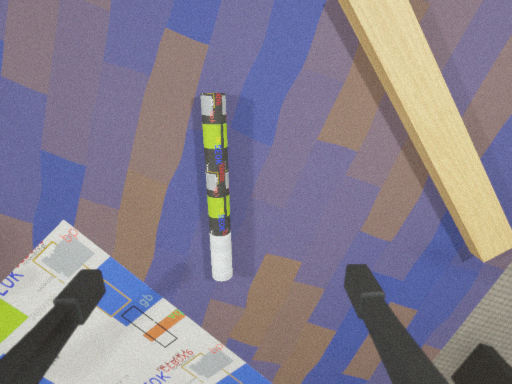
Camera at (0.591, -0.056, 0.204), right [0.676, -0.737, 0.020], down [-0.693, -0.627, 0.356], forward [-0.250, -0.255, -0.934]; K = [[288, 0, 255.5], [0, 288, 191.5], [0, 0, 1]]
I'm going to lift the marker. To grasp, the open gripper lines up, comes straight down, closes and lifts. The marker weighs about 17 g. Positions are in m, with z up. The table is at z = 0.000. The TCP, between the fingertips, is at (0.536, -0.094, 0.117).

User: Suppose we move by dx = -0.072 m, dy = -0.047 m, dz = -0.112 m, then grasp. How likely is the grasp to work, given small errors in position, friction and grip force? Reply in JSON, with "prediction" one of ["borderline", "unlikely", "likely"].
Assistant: {"prediction": "borderline"}
